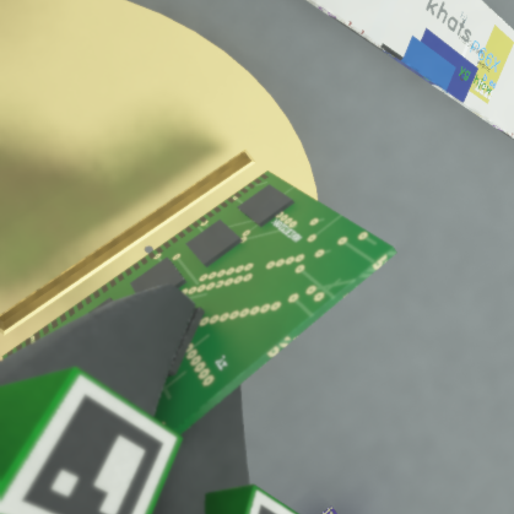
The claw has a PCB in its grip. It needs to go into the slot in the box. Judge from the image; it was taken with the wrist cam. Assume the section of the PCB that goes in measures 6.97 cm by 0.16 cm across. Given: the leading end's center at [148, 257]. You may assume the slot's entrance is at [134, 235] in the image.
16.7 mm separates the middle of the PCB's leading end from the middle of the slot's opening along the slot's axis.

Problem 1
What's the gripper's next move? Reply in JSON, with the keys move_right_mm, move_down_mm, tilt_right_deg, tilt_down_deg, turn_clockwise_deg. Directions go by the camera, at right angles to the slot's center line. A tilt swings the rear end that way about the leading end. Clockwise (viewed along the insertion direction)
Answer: {"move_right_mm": 0.0, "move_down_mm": 0.0, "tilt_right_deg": 0, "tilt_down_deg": 0, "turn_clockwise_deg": 0}

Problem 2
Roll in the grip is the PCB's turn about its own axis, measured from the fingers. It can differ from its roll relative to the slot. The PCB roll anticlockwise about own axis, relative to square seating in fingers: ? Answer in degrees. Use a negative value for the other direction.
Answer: 0

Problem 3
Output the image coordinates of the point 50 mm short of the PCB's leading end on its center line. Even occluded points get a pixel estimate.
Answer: [214, 352]

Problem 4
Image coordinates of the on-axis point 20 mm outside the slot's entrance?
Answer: [152, 261]

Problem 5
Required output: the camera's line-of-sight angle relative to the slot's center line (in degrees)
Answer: 20°

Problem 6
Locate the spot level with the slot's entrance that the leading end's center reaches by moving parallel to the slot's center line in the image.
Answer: [134, 235]

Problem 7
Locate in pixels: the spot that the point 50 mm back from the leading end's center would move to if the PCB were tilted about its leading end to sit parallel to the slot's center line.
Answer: [214, 352]

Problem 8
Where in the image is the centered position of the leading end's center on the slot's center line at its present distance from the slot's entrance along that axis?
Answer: [148, 257]
